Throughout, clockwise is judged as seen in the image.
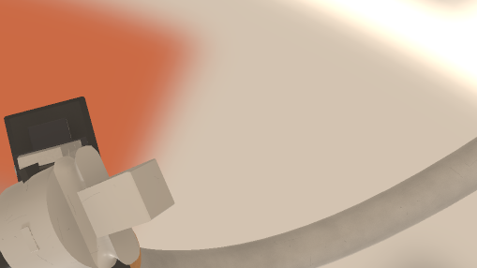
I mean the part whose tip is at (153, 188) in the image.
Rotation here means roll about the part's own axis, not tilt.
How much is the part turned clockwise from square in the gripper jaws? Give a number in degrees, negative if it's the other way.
-17.1
